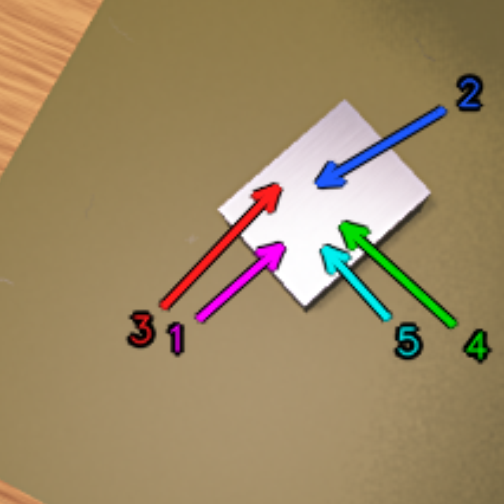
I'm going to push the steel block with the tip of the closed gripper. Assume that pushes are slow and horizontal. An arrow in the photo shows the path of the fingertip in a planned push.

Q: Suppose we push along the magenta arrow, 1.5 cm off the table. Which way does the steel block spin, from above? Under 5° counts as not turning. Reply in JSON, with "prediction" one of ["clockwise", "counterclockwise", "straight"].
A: {"prediction": "straight"}
